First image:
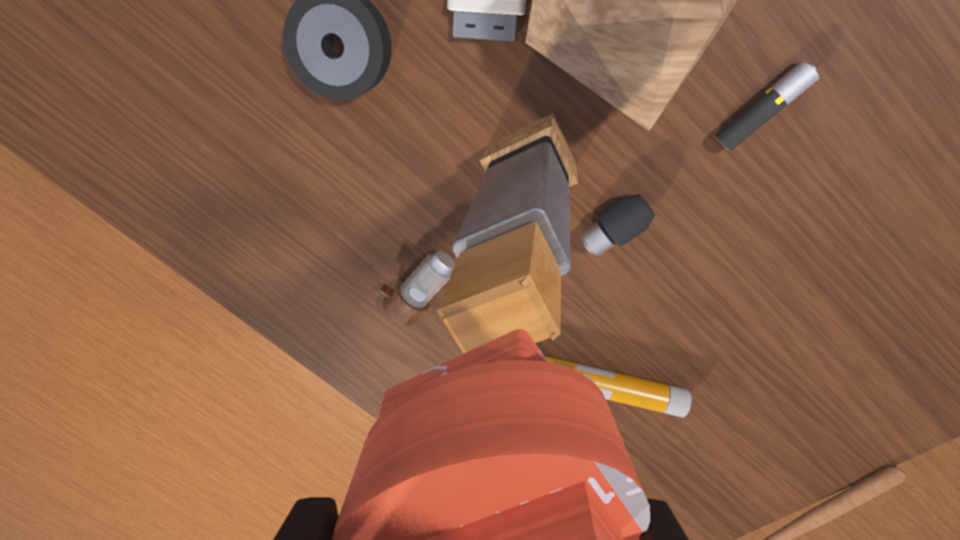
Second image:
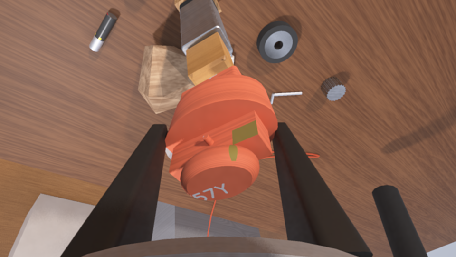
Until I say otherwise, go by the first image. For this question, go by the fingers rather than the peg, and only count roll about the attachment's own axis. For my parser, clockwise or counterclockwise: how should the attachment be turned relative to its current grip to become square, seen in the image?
clockwise

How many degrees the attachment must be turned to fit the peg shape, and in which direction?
3° clockwise

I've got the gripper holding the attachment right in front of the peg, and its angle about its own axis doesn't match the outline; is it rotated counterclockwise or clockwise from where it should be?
It's rotated 3° counterclockwise from where it should be.

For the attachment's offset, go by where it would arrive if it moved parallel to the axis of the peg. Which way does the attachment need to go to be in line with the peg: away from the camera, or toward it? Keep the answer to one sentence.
It needs to go toward the camera.

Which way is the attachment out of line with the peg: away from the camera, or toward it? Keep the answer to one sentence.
It is out of line away from the camera.

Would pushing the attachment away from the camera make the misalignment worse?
Yes

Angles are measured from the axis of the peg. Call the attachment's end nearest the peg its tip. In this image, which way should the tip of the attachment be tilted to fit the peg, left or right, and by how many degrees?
Right, 8 degrees

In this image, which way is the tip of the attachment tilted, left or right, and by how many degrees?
Left, 8 degrees

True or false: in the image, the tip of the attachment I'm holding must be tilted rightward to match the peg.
True
